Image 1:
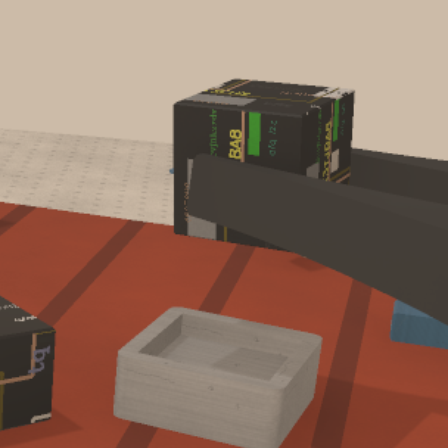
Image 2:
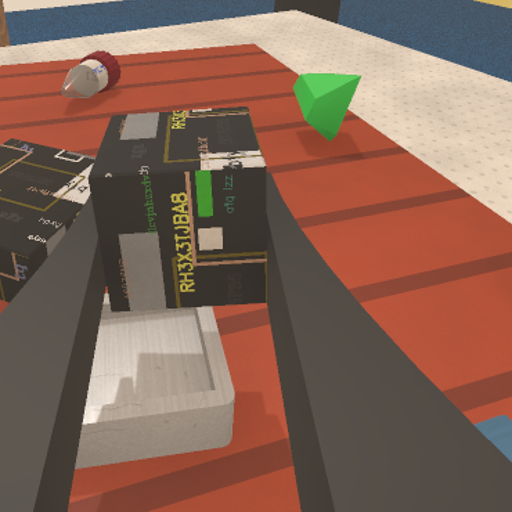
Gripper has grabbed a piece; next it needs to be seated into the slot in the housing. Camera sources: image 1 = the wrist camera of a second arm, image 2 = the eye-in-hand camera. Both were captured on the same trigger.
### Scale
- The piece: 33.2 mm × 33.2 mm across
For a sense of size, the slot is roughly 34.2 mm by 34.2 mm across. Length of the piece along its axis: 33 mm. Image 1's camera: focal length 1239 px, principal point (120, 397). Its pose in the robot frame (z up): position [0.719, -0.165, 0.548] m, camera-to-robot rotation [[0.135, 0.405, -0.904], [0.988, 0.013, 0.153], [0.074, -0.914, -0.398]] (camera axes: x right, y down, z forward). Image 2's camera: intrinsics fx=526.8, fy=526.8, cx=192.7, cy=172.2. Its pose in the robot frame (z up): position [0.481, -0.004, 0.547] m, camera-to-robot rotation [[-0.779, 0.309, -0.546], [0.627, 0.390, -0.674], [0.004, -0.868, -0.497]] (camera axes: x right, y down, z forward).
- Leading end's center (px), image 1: (261, 225)
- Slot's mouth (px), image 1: (223, 344)
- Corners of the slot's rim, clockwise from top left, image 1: (137, 352), (182, 313), (304, 337), (269, 380)
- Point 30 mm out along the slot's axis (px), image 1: (236, 231)
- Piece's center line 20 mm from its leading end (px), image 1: (264, 148)
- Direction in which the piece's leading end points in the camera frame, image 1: [0.02, 0.90, 0.43]
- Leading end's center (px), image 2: (189, 262)
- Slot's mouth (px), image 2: (141, 344)
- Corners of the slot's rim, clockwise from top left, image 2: (78, 306), (193, 294), (215, 389), (74, 408)
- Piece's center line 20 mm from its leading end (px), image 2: (182, 189)
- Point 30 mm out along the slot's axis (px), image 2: (135, 257)
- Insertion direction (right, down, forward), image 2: [0.00, 0.87, 0.50]
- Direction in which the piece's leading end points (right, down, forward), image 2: [0.07, 0.90, 0.44]
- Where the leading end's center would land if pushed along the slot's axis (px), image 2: (189, 347)
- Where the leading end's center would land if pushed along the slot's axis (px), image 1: (248, 332)
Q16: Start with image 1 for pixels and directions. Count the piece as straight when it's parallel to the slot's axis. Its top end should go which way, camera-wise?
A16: Away from the camera.
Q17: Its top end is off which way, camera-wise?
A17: Toward the camera.
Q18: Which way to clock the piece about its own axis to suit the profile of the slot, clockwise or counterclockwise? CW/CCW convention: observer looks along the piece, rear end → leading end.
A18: Counterclockwise
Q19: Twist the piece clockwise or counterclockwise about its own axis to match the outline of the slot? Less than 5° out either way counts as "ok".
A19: Counterclockwise
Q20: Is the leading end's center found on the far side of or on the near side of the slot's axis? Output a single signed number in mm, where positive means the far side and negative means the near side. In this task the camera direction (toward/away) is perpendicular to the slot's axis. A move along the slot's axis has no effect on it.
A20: 11.4
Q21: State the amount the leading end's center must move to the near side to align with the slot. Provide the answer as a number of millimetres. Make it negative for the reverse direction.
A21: 11.4
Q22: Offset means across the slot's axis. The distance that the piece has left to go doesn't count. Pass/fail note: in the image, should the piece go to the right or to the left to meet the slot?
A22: To the left
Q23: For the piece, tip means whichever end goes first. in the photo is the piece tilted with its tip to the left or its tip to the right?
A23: right
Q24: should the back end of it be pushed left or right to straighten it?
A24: right
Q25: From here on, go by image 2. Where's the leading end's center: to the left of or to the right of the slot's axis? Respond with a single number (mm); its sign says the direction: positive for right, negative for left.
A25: 12.8
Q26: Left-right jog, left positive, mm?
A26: 12.8 mm
